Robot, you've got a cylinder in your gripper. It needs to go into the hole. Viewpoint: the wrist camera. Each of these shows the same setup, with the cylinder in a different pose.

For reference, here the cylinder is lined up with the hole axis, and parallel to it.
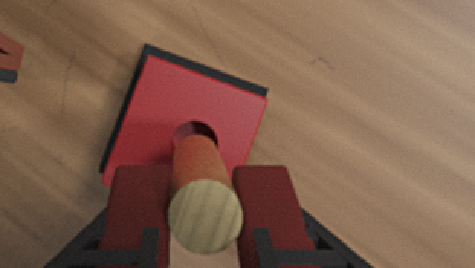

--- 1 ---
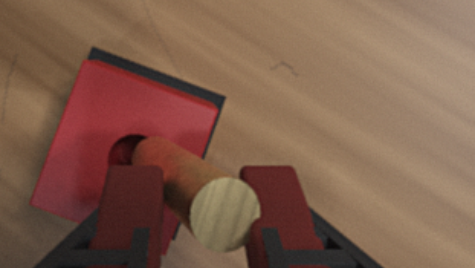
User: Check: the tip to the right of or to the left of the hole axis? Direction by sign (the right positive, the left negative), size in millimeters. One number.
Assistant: +4.1
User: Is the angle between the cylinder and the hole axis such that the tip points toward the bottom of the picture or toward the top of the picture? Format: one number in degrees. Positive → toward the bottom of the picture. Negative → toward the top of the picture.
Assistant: 0
